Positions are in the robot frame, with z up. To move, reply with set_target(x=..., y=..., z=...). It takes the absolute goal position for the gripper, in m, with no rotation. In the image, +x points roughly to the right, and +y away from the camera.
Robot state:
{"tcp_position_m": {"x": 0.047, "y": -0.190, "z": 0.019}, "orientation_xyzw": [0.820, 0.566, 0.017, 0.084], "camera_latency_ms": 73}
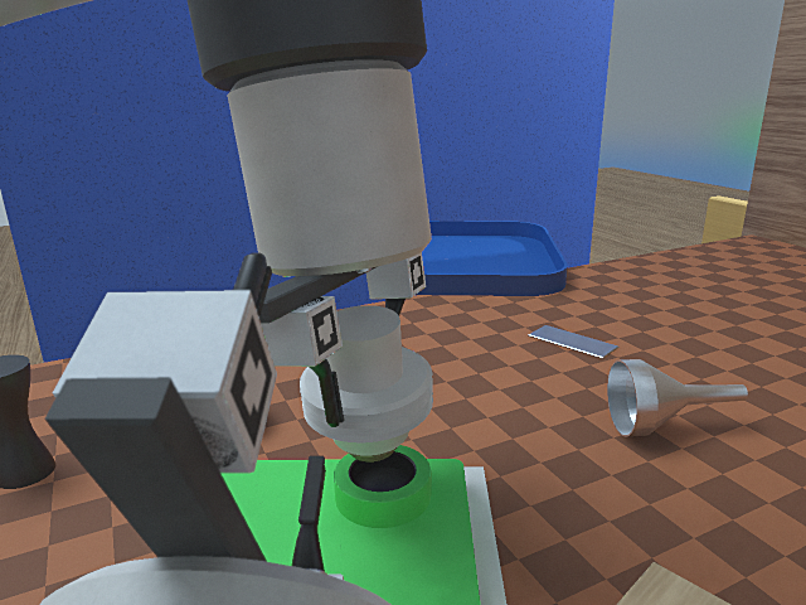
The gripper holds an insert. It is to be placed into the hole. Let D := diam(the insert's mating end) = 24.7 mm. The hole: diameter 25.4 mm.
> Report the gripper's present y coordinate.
-0.190

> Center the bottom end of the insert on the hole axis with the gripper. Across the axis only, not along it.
set_target(x=0.051, y=-0.195, z=0.019)

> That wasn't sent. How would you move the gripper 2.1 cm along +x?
set_target(x=0.068, y=-0.190, z=0.019)
